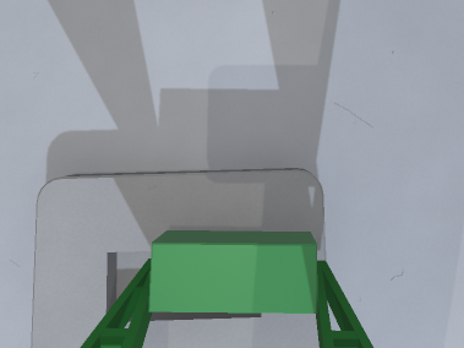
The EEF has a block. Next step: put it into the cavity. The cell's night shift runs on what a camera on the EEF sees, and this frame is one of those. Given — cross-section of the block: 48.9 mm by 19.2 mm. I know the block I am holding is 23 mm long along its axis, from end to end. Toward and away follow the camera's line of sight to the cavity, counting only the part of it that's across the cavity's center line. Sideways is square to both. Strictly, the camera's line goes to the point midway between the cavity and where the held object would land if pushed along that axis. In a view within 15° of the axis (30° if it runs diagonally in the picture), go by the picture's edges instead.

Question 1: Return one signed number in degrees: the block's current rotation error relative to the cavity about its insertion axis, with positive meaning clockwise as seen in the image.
2

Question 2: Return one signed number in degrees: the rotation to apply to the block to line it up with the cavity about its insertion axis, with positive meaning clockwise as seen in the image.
-2

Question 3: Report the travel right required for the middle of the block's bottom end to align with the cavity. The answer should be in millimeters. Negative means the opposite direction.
-13.9

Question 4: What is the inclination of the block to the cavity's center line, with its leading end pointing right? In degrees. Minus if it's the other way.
1

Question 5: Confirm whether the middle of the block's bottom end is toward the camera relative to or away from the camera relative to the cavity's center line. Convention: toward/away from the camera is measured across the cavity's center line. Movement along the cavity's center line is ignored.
toward

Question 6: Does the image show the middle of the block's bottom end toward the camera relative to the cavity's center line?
yes

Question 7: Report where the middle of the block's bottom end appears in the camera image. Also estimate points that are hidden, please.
(238, 260)

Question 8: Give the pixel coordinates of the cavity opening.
(183, 284)

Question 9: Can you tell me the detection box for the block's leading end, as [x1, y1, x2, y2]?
[166, 231, 309, 289]

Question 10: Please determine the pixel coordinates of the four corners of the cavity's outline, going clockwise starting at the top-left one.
(107, 252), (259, 247), (261, 317), (105, 322)

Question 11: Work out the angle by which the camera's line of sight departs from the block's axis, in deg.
13°

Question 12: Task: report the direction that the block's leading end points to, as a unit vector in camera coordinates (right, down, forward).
[-0.01, 0.16, 0.99]

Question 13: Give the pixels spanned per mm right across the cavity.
2.9

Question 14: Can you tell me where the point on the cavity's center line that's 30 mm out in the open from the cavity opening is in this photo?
(165, 317)

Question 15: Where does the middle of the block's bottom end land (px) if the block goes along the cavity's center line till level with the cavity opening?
(238, 259)

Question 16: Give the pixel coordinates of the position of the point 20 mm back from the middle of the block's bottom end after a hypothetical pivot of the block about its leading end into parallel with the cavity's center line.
(234, 277)
